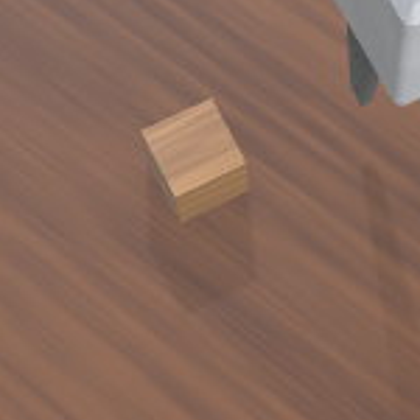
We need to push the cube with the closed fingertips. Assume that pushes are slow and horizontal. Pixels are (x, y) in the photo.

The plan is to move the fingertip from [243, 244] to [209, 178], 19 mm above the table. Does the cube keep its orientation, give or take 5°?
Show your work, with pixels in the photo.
In the photo, it goes mostly up.
The center of mass is at [195, 161]. Projected to the push's height, it's at [194, 154].
The push's line passes through the center of mass.
Pushing up, through the center of mass, slides it with almost no turn.
Answer: Yes
